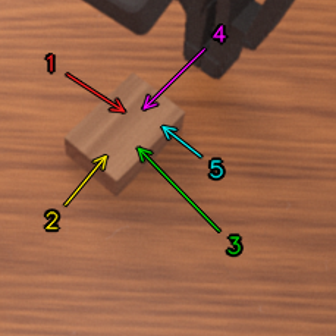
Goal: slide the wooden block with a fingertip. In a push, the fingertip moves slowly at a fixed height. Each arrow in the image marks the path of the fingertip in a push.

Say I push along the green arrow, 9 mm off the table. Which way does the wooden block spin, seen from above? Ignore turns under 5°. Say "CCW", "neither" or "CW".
neither
